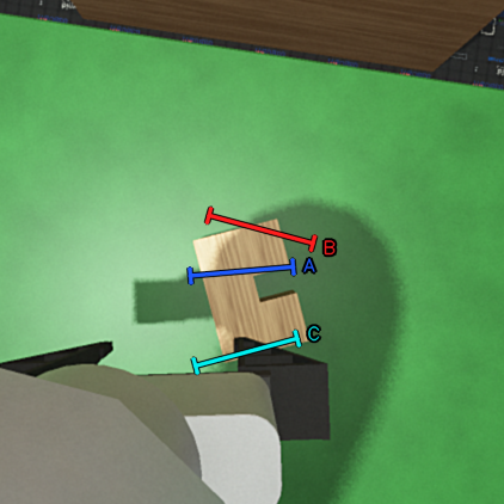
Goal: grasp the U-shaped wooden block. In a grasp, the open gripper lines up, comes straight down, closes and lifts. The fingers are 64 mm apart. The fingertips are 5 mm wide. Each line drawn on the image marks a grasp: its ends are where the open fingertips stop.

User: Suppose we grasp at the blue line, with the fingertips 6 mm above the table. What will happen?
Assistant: It's held firmly, and lifts cleanly.
